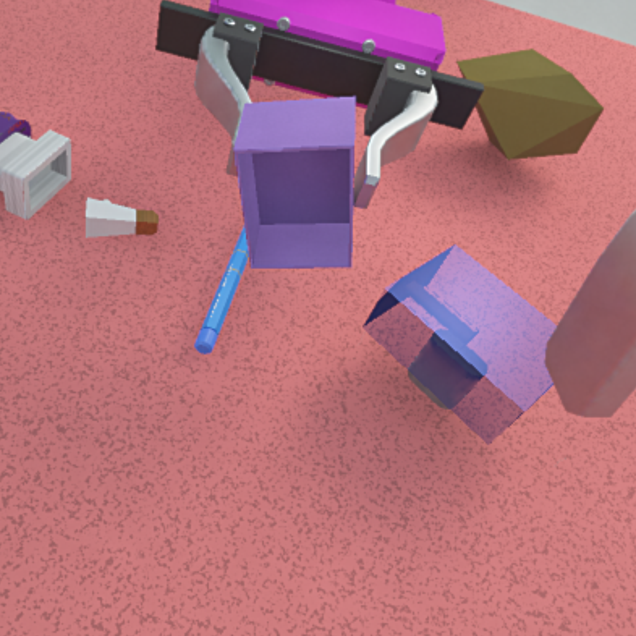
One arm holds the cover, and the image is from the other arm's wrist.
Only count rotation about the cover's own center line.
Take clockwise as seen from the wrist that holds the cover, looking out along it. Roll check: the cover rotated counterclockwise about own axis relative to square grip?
no
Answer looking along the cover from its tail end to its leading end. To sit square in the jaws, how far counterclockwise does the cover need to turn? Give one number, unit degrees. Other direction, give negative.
18.5
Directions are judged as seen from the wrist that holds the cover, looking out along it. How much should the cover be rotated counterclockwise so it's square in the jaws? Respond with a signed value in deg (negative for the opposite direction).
18.5
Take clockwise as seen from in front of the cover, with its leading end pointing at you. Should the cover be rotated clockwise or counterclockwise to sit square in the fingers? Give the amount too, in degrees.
18.5 deg clockwise
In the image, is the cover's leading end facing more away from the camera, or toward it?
toward
